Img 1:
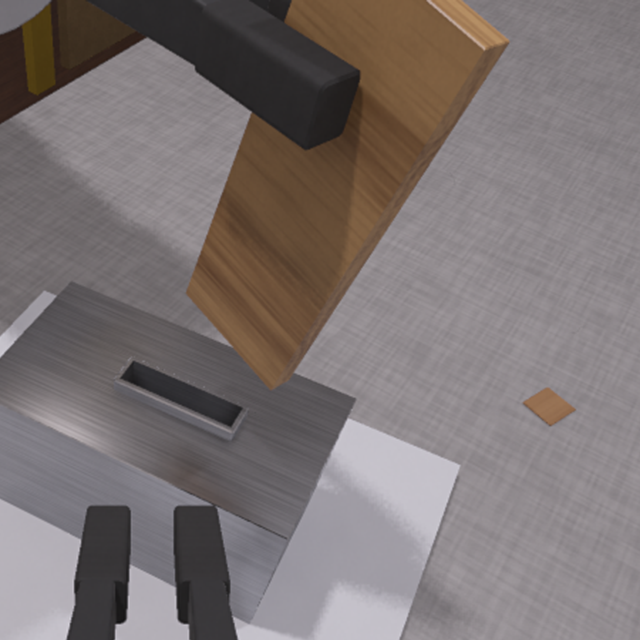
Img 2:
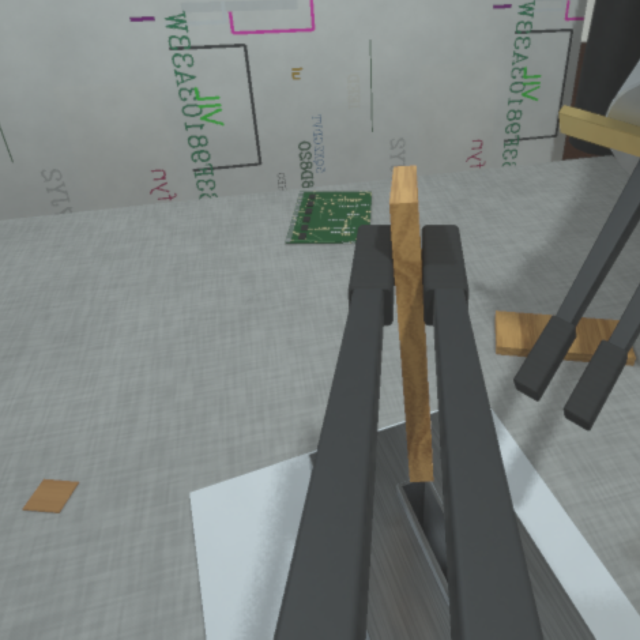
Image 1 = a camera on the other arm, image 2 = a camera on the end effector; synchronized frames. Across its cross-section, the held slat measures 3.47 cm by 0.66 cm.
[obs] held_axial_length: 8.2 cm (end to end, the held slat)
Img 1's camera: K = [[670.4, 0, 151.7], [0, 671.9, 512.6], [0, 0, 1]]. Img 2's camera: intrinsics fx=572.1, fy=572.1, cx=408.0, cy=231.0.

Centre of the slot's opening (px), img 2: (437,529)
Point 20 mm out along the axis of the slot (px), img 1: (187,342)
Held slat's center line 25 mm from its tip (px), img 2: (416,369)
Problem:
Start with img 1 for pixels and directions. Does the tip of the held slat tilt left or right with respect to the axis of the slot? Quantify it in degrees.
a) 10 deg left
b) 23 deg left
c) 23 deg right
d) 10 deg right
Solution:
a
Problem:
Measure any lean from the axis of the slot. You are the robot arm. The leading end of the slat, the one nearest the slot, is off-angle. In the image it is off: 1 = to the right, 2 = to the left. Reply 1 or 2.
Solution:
2
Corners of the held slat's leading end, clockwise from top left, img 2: (410,404), (429,403), (433,481), (409,482)
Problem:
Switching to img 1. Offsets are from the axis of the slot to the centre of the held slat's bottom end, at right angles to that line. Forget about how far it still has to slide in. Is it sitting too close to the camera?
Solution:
Yes
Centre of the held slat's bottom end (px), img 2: (420,439)
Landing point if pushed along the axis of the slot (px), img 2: (418,496)
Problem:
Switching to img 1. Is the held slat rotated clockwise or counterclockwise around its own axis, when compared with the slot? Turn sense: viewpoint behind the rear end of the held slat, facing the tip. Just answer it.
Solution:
Clockwise
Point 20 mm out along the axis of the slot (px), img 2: (439,489)
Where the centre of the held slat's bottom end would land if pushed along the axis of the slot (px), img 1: (220,408)
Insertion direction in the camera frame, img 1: [-0.05, 0.53, 0.85]
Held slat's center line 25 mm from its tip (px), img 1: (272,262)
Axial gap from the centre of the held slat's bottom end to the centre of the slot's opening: 27.9 mm
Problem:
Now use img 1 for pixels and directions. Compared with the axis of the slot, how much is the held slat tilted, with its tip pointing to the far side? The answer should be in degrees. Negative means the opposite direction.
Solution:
4
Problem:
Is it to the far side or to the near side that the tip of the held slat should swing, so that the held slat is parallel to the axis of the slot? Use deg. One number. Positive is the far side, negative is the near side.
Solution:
-4
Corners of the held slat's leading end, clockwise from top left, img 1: (185,293), (204,285), (288,380), (270,390)
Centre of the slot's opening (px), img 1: (180,392)
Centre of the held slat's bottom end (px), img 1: (236,336)
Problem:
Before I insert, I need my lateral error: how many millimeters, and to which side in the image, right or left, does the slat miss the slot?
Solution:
12.3 mm, right
